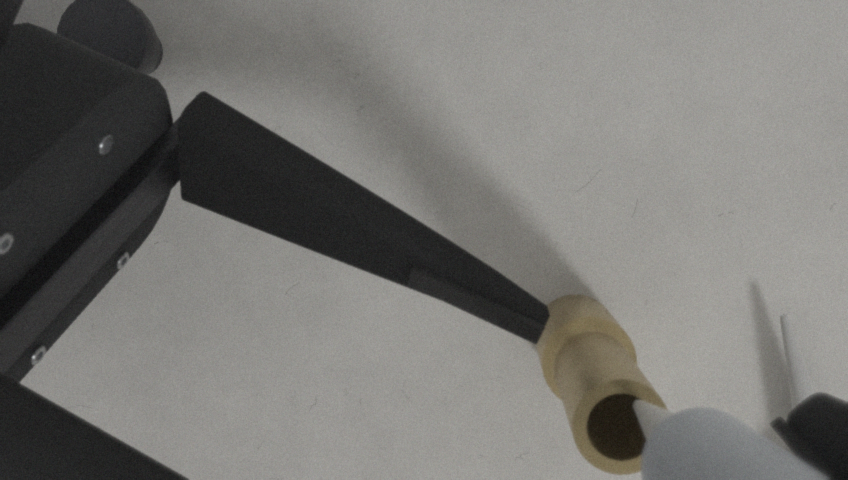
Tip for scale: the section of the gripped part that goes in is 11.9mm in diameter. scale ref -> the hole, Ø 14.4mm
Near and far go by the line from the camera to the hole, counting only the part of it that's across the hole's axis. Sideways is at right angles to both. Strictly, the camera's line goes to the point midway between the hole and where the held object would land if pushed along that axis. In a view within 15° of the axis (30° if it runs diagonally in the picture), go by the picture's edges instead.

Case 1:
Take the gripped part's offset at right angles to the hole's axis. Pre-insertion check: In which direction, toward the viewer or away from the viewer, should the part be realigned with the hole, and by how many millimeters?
Away from the viewer, 3.0 mm

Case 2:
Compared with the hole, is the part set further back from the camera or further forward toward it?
Further forward

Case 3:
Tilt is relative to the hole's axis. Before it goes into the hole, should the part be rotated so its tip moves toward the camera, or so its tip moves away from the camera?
It should be rotated so its tip moves toward the camera.

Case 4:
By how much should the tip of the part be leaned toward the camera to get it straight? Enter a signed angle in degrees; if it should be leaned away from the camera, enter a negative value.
5°

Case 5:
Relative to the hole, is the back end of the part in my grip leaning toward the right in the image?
Yes

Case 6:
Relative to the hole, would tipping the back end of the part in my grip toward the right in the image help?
No

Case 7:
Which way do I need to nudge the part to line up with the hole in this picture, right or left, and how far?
Left, 5.3 mm
